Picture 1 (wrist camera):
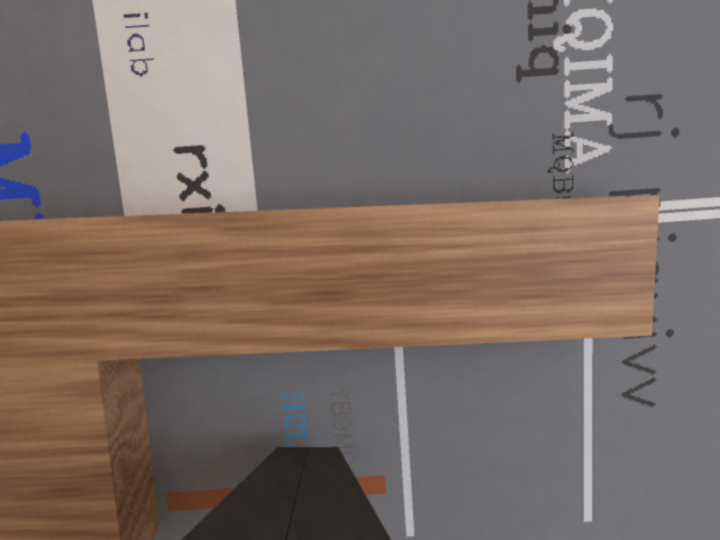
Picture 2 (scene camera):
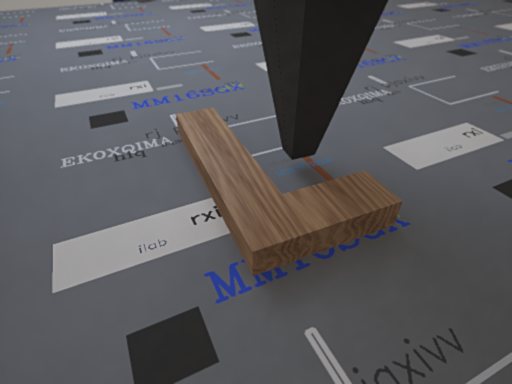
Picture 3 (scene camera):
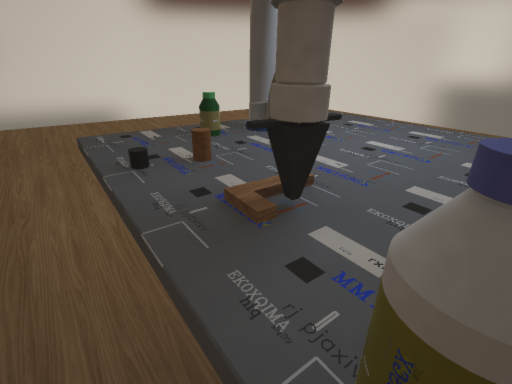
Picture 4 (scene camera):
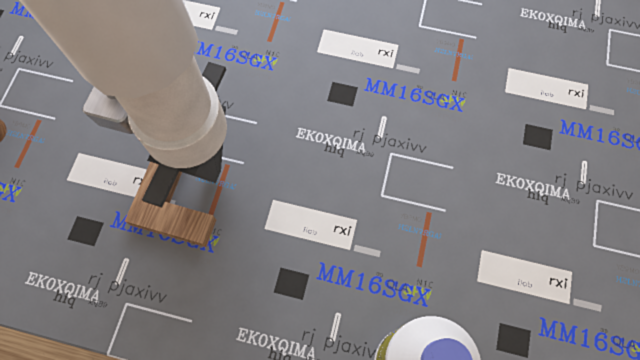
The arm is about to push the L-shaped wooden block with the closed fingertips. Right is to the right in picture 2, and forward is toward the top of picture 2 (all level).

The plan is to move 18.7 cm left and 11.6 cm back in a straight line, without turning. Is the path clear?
No.
